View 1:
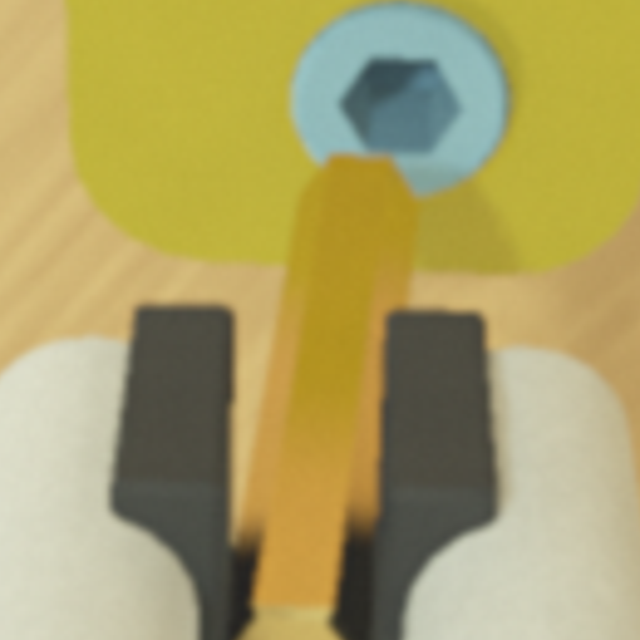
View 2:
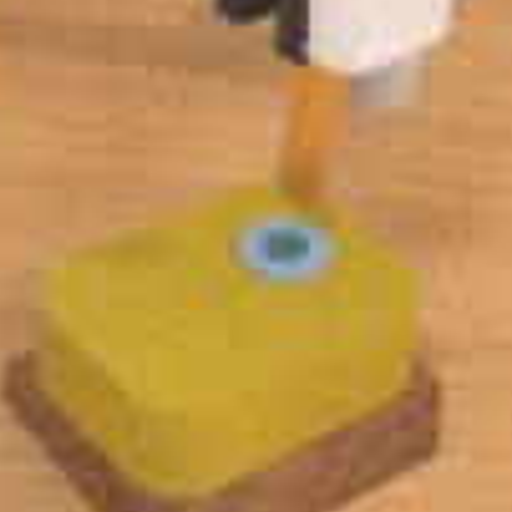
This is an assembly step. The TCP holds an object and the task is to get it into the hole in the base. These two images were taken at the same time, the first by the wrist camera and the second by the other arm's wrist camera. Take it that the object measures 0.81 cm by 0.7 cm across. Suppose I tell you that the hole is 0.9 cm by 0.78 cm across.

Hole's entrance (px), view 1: (400, 106)
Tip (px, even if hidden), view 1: (360, 194)
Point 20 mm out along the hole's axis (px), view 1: (392, 259)
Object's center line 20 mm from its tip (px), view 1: (333, 375)
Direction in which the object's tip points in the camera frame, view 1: [0.05, -0.53, 0.85]
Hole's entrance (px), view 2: (284, 245)
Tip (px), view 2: (300, 192)
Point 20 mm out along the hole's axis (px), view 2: (294, 144)
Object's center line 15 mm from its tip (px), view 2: (313, 114)
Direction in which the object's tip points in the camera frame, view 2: [-0.05, 0.74, 0.67]
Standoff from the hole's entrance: 12.1 mm
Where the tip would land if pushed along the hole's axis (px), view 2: (293, 253)
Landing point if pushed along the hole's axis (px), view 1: (367, 105)
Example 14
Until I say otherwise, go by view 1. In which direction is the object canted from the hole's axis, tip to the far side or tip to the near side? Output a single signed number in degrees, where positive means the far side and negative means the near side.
-2
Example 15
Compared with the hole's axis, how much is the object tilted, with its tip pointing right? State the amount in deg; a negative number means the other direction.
2
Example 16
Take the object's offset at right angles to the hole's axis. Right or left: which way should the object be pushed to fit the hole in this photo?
It should be pushed to the right.
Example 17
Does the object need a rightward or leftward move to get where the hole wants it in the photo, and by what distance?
Rightward, 2.3 mm
